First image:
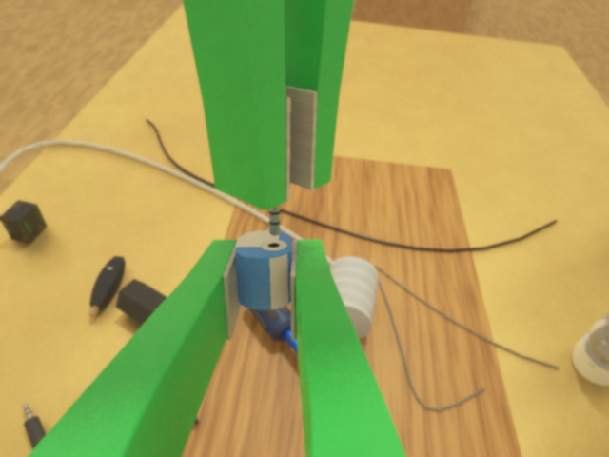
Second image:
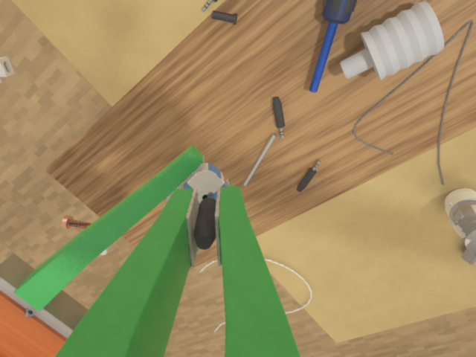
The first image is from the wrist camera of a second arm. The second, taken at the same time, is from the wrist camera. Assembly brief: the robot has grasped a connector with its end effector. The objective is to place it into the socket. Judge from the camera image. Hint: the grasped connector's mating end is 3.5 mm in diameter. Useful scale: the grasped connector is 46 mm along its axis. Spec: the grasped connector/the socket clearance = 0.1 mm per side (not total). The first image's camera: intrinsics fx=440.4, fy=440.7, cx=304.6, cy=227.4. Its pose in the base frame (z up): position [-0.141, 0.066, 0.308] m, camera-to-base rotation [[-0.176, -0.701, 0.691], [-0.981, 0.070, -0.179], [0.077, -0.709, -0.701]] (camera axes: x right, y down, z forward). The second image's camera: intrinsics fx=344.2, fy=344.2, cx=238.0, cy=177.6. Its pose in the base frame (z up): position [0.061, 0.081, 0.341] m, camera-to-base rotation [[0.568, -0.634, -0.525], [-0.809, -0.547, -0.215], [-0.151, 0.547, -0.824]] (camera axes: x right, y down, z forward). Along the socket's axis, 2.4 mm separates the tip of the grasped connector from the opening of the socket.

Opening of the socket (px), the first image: (273, 245)
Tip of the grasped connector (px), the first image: (274, 234)
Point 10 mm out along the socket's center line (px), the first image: (272, 215)
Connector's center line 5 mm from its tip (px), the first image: (274, 220)
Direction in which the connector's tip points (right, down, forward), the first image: [-0.03, 0.88, 0.48]
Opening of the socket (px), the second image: (205, 197)
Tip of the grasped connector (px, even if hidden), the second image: (211, 194)
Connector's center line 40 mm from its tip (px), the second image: (205, 234)
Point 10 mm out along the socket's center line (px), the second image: (205, 204)
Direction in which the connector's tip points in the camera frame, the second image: [-0.02, -0.34, 0.94]
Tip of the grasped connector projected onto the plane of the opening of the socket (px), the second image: (210, 193)
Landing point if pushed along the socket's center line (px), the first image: (274, 240)
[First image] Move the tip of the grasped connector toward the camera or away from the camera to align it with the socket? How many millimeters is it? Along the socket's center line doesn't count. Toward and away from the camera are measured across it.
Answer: Toward, 3.5 mm
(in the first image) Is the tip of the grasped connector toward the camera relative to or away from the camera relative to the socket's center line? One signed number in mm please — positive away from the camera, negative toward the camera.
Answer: 3.5
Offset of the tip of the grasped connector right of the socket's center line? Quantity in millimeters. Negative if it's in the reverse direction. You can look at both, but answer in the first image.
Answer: 0.4
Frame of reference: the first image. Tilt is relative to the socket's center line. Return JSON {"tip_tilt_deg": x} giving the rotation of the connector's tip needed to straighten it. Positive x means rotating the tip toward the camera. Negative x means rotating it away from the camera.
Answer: {"tip_tilt_deg": 7}
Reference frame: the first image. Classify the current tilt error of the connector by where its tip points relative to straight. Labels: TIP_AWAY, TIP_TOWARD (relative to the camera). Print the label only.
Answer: TIP_AWAY
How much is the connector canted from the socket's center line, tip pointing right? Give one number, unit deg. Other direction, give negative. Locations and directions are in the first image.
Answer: -1
